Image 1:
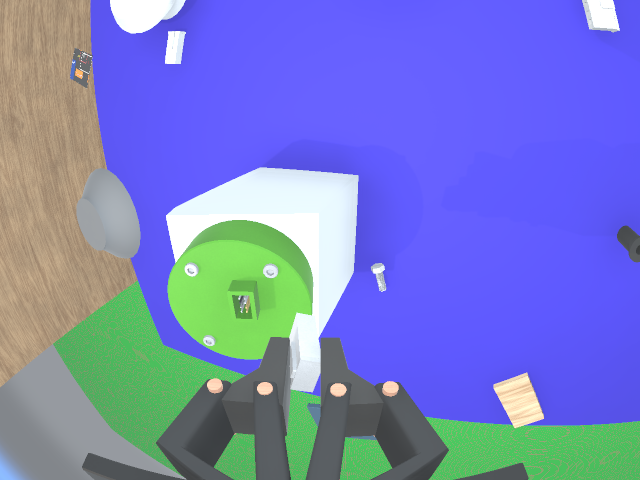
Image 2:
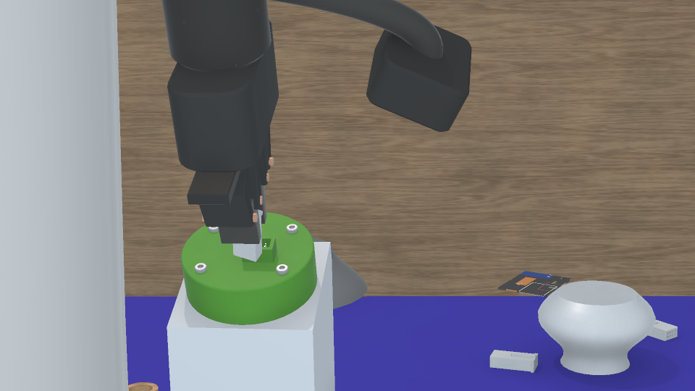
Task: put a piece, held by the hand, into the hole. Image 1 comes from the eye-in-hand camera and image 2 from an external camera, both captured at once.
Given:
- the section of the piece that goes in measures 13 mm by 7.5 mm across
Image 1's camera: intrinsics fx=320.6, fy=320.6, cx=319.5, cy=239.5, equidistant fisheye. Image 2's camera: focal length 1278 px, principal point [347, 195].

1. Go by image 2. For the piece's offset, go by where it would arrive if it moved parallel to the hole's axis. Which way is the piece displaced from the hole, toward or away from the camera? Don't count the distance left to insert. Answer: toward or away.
toward
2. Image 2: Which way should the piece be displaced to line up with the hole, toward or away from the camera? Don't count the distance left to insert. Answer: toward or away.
away
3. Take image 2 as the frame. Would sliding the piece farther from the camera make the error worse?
No
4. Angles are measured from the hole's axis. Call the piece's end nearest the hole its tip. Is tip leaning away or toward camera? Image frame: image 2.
away
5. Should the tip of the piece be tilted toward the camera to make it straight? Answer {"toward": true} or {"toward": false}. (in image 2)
{"toward": true}
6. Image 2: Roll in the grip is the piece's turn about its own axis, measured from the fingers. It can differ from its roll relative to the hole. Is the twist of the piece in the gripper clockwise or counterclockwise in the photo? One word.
clockwise
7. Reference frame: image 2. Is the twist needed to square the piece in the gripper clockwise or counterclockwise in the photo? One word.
counterclockwise
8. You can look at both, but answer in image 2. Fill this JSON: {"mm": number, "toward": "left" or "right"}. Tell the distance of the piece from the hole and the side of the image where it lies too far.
{"mm": 6, "toward": "left"}
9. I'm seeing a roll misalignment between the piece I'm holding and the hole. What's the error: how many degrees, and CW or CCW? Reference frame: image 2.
16° CW
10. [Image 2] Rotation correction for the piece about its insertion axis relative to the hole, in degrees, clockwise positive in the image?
-16
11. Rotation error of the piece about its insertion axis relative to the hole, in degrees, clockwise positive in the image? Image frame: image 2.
+16
